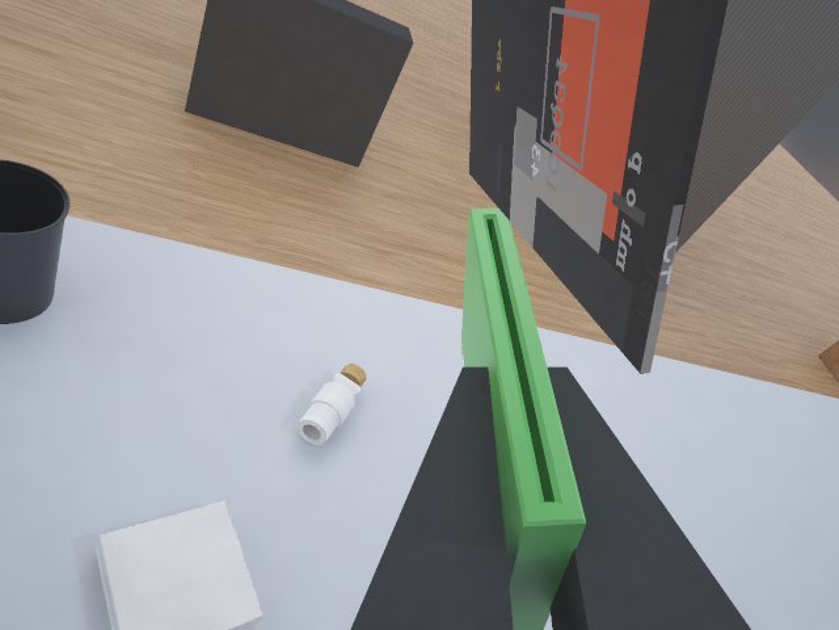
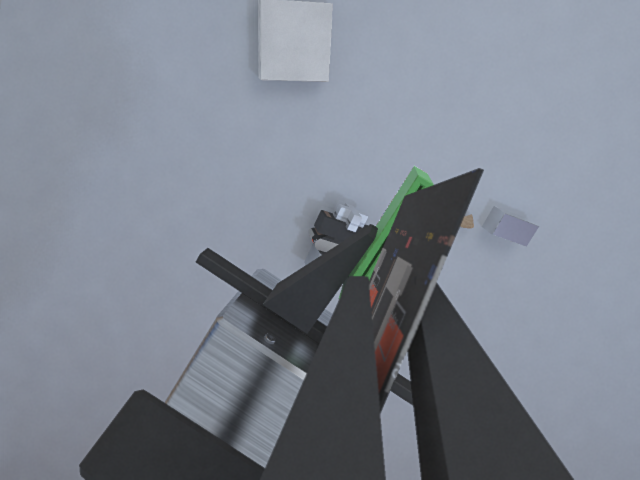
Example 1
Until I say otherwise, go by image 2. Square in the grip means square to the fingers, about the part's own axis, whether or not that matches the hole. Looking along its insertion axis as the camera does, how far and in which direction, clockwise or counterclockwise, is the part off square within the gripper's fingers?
It's 22° clockwise off square in the fingers.

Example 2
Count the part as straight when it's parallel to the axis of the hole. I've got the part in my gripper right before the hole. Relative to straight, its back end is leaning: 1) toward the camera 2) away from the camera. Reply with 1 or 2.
1

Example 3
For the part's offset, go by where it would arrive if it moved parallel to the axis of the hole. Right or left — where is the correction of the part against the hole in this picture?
Right

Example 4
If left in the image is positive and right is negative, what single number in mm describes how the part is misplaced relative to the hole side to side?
+1.8 mm

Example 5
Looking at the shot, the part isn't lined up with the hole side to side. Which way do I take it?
Right

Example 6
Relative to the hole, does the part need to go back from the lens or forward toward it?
Forward toward the lens, 3.1 mm.

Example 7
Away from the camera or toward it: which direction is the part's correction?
Toward the camera.

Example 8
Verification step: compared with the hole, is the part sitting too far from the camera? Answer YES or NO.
YES

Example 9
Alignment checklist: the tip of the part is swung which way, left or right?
left

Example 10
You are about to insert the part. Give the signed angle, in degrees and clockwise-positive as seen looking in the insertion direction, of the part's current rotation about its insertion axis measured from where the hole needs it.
-9°
